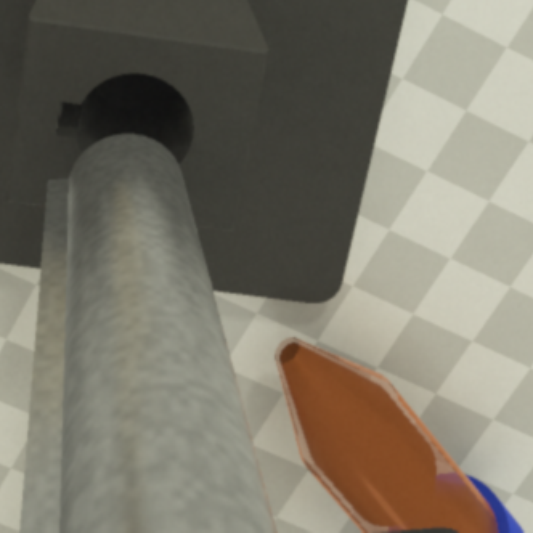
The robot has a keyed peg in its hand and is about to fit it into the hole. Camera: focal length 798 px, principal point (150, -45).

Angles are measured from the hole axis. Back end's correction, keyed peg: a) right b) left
b
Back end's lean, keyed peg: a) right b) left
a
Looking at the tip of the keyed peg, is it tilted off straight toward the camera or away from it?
Away
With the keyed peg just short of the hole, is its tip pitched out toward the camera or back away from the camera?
Back away from the camera
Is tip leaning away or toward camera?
away
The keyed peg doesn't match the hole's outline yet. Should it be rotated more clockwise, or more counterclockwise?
It should be rotated more clockwise.
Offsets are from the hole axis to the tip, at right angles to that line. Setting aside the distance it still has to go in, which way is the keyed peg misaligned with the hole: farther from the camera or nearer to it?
Farther
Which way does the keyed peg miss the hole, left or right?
left
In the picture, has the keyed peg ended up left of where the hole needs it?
Yes
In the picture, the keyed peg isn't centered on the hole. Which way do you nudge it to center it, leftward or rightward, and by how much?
Rightward, 0.8 mm
